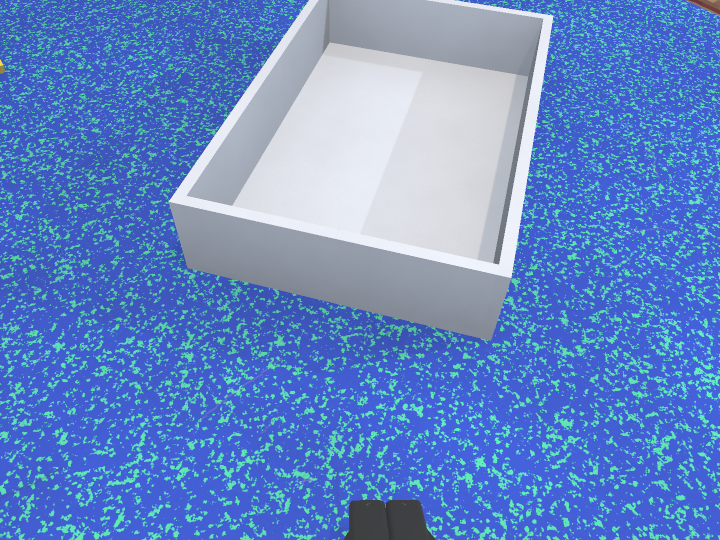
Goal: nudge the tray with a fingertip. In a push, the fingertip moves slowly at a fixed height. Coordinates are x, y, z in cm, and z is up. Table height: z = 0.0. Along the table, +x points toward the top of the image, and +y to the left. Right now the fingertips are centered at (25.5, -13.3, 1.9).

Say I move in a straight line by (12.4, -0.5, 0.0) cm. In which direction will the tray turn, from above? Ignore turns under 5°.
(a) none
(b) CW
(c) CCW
a

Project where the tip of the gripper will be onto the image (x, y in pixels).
(389, 165)
